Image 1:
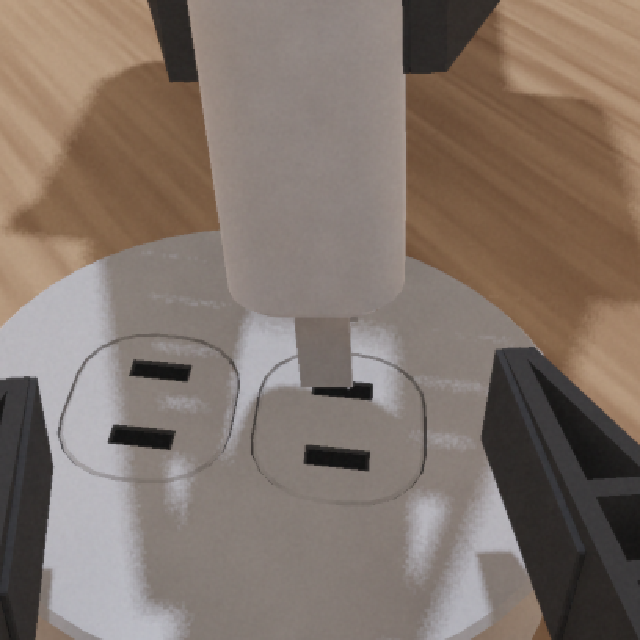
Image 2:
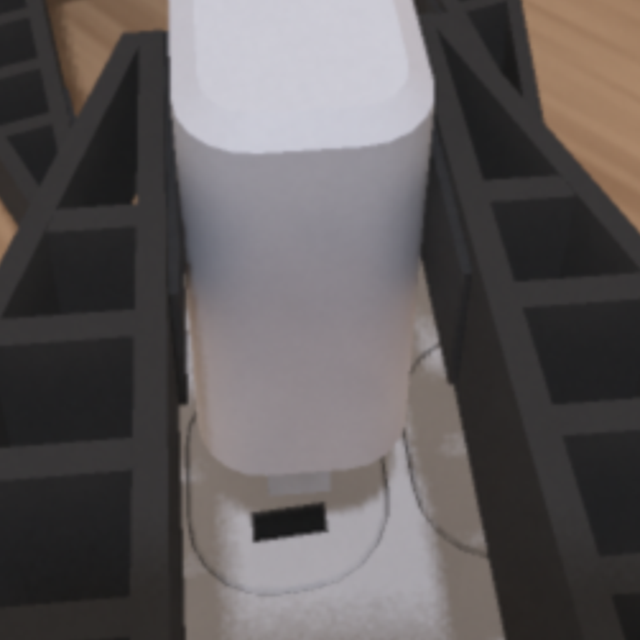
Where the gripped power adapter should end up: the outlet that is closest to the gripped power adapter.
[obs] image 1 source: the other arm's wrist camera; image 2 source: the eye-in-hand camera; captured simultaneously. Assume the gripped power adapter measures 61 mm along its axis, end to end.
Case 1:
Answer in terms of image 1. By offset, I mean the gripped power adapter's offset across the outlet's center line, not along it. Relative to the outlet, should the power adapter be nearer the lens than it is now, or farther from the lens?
Nearer

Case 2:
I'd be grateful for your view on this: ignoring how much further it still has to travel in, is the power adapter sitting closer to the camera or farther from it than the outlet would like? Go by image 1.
farther

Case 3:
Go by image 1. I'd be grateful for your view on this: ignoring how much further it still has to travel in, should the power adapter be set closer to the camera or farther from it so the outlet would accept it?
closer

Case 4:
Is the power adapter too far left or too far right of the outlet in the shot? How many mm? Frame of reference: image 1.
Left, 2 mm

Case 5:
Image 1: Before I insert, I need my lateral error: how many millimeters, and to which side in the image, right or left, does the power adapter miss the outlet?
2 mm, left

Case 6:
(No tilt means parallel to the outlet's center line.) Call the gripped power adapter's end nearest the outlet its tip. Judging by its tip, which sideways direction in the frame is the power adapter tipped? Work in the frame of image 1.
Right
